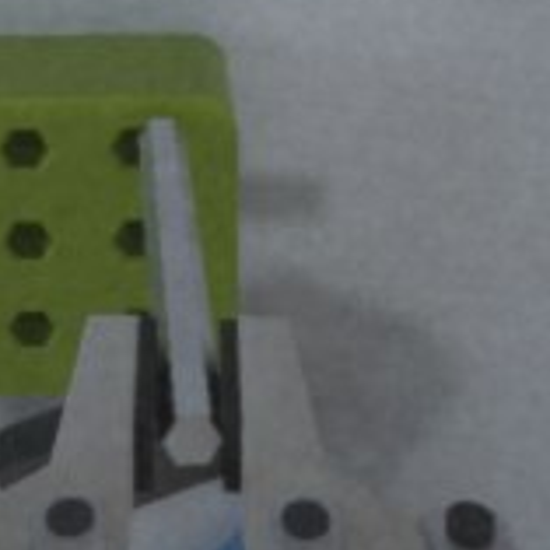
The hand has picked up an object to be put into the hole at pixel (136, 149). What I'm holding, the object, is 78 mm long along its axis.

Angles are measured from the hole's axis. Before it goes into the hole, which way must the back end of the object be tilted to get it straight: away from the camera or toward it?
The back end must be tilted 2° away from the camera.

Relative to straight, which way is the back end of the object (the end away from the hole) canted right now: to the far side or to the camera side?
Camera side

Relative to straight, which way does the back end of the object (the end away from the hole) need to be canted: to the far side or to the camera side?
Far side

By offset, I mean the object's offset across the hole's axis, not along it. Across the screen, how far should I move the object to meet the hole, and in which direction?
4.1 mm to the left

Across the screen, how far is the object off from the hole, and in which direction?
4.1 mm to the right

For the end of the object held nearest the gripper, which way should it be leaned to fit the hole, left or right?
left

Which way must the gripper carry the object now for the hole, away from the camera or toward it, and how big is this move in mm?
Away from the camera, 6.1 mm.
